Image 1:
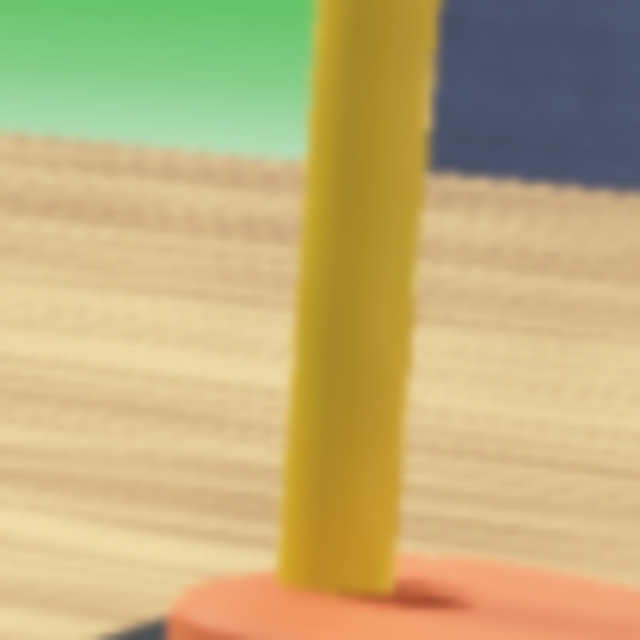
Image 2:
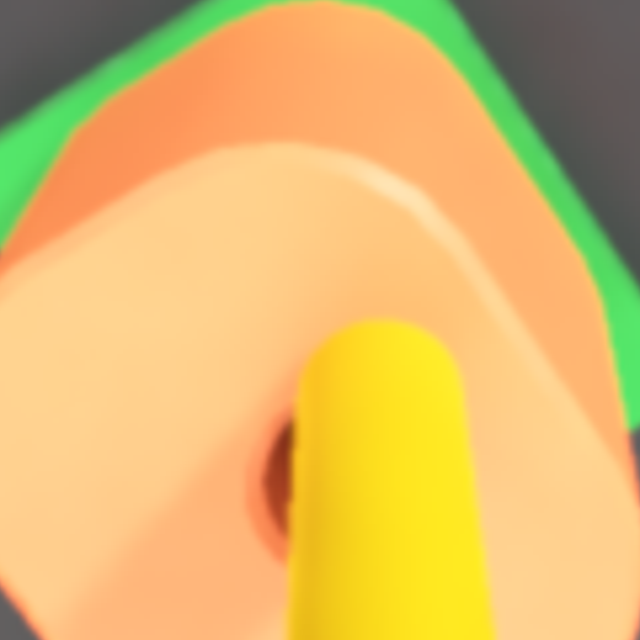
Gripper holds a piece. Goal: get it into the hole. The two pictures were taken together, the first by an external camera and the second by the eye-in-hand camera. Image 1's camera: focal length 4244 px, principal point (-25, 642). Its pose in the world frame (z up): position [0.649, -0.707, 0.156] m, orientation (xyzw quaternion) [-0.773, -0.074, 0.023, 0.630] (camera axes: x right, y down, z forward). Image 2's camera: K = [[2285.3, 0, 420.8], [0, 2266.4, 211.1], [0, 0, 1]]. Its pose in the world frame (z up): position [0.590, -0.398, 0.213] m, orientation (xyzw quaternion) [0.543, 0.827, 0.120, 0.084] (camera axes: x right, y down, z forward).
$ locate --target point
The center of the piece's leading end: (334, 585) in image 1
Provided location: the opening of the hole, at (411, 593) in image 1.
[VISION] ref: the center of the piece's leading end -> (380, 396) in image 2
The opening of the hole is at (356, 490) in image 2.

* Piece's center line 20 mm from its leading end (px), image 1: (353, 328)
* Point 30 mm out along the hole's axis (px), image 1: (442, 208)
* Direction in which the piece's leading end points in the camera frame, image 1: [-0.06, 0.99, 0.16]
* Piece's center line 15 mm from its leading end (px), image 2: (385, 510)
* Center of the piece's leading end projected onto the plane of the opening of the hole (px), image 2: (380, 394)
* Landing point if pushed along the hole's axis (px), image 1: (334, 589)
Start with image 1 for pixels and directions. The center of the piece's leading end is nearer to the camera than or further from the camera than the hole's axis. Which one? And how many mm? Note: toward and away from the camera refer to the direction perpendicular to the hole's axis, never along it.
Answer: 0.8 mm nearer
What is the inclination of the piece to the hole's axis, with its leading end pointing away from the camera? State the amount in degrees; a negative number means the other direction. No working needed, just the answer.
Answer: -3
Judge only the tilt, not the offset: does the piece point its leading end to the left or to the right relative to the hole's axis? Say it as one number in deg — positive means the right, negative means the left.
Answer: 0
